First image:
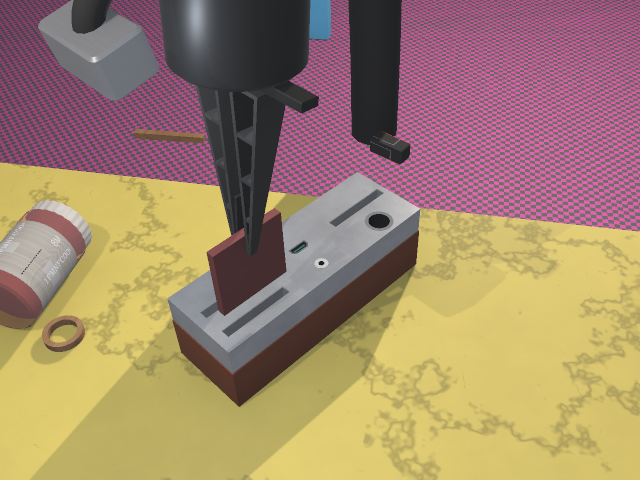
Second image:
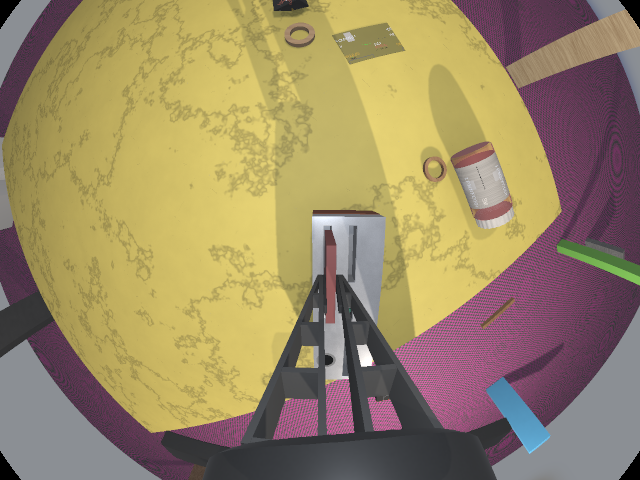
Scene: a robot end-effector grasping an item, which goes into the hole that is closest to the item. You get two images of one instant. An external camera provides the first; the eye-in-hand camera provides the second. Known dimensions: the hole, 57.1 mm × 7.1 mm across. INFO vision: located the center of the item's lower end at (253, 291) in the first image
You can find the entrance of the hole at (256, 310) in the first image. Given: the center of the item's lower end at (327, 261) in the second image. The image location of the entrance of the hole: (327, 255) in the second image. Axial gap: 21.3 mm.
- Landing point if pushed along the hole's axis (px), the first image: (256, 311)
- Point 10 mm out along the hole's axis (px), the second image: (327, 258)
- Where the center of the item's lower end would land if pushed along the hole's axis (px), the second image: (327, 255)
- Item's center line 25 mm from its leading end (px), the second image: (329, 271)
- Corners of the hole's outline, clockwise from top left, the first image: (221, 330), (282, 286), (289, 291), (228, 336)
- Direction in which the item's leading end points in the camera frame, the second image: [0.00, -0.21, 0.98]
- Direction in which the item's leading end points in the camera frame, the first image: [0.03, 0.72, 0.69]
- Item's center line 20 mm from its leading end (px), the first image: (250, 271)
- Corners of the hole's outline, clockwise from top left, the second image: (323, 225), (331, 225), (330, 282), (323, 282)
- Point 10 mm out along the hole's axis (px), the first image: (254, 301)
